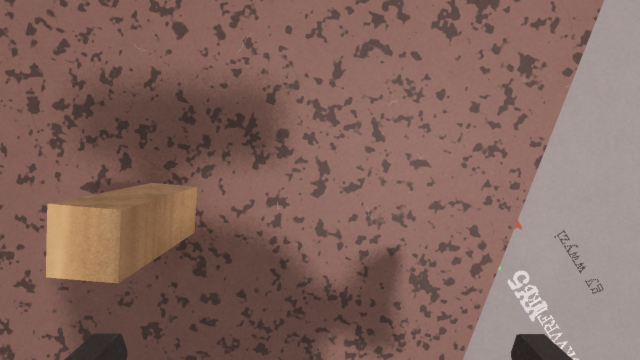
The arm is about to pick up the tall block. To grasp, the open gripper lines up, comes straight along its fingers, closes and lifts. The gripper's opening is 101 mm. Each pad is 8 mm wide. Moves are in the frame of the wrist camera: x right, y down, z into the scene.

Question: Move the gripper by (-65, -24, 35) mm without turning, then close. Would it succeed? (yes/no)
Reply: yes
